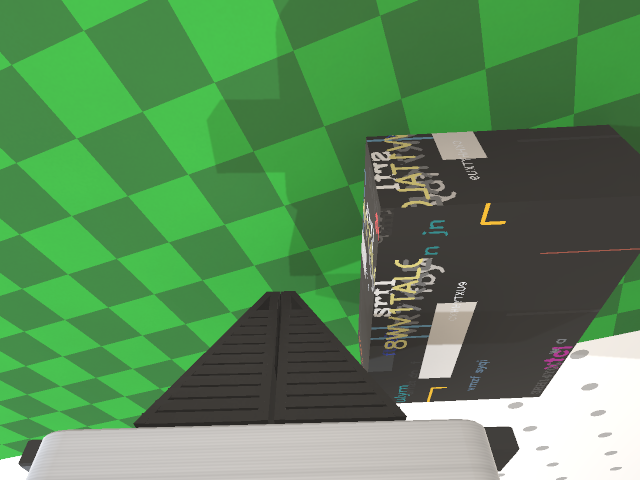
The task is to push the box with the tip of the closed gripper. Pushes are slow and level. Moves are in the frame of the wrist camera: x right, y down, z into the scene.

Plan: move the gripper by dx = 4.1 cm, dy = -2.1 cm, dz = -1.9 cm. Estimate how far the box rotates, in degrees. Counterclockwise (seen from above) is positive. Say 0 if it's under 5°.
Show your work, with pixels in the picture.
The push goes from [281, 302] to [417, 239].
In the picture, it goes mostly right.
The center of mass is at [466, 288]. Projected to the push's height, it's at [462, 274].
The push's line passes above the center of mass.
Pushing right, above the center of mass, turns it clockwise.
Answer: -16
